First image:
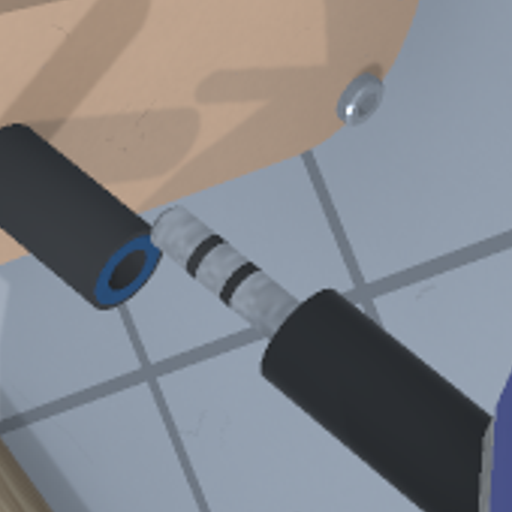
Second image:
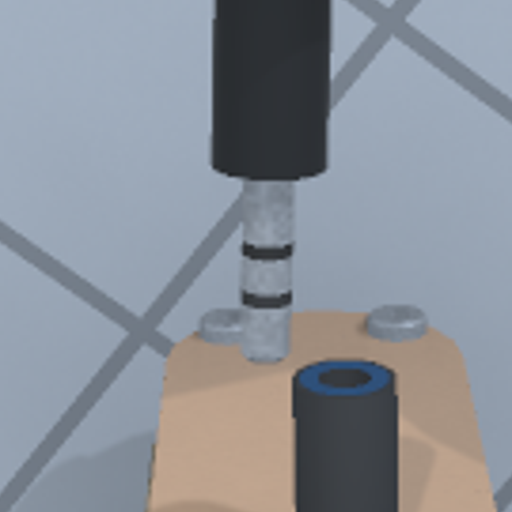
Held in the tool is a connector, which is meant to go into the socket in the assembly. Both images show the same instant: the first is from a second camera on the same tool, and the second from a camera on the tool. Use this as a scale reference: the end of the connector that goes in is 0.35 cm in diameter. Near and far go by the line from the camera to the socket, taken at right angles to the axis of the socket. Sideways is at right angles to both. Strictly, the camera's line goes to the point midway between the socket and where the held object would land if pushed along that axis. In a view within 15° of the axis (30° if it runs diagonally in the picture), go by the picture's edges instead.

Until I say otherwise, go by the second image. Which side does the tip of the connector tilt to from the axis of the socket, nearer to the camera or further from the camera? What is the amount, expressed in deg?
2.0° nearer

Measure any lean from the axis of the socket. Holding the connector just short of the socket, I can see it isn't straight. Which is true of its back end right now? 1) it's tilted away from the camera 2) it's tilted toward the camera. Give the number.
1

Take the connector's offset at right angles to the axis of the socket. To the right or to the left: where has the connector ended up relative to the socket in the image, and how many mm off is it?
To the left, 5.5 mm

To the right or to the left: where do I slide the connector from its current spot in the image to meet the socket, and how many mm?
To the right, 5.5 mm

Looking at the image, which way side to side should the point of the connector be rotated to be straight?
Right
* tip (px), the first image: (163, 221)
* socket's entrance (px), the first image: (127, 269)
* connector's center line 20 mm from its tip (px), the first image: (361, 384)
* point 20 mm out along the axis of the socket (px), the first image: (317, 426)
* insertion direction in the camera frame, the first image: [-0.77, -0.52, 0.37]
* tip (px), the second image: (264, 358)
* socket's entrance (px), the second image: (344, 378)
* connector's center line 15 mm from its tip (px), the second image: (269, 151)
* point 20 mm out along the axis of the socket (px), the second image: (340, 104)
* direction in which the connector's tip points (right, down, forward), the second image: [-0.02, 0.97, 0.24]
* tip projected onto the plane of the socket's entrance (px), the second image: (265, 377)
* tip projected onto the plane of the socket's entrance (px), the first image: (150, 210)
